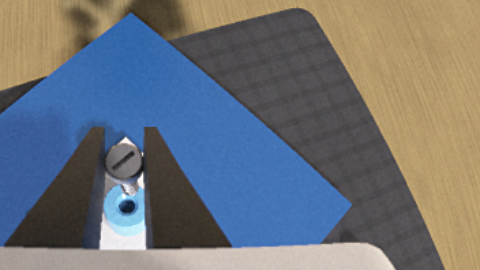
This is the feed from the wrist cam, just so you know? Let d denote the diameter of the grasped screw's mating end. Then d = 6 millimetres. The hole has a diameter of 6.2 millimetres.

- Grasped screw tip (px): [130, 187]
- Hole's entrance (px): [126, 204]
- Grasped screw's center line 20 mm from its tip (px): [124, 166]
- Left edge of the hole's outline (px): [118, 205]
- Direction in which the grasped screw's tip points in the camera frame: [0.07, 0.39, 0.92]
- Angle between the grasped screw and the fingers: 48°
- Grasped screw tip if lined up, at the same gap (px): [123, 183]
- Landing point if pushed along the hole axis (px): [132, 208]
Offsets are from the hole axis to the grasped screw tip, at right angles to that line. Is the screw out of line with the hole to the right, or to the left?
right
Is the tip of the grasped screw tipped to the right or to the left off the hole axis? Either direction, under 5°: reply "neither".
neither
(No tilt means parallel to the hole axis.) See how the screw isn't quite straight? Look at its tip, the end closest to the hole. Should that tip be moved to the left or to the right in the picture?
Left
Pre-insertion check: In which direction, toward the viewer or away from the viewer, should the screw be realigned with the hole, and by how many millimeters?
Away from the viewer, 2 mm
